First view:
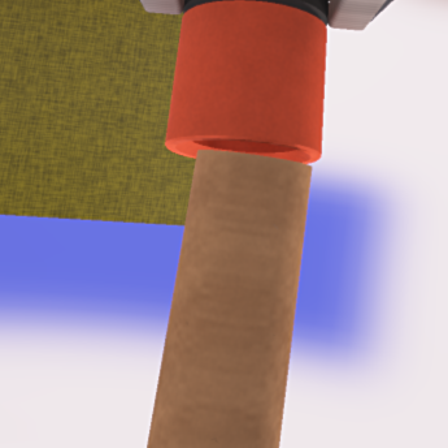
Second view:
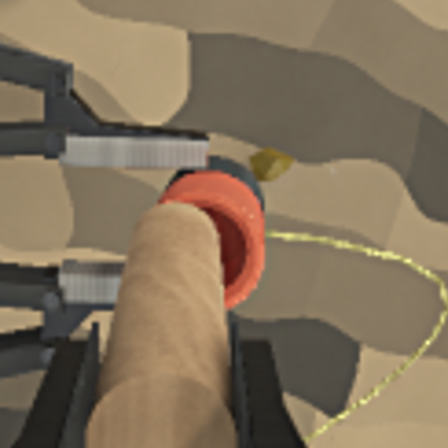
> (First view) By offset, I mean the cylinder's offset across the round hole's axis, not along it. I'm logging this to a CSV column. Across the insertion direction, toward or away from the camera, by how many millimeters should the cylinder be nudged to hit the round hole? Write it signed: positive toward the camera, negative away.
-6.0
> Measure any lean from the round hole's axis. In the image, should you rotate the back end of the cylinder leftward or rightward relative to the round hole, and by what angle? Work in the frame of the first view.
Rightward, 3°
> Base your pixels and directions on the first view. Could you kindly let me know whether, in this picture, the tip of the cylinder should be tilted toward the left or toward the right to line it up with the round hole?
The tip should be tilted toward the left.
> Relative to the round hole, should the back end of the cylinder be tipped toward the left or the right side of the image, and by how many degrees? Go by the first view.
Toward the right side, 3 degrees
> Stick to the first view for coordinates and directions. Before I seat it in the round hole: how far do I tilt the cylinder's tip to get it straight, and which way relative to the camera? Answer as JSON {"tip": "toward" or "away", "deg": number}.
{"tip": "away", "deg": 5}
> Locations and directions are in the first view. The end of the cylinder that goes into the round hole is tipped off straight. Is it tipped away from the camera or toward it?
toward
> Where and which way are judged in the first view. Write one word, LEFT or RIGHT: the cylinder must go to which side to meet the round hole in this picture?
LEFT
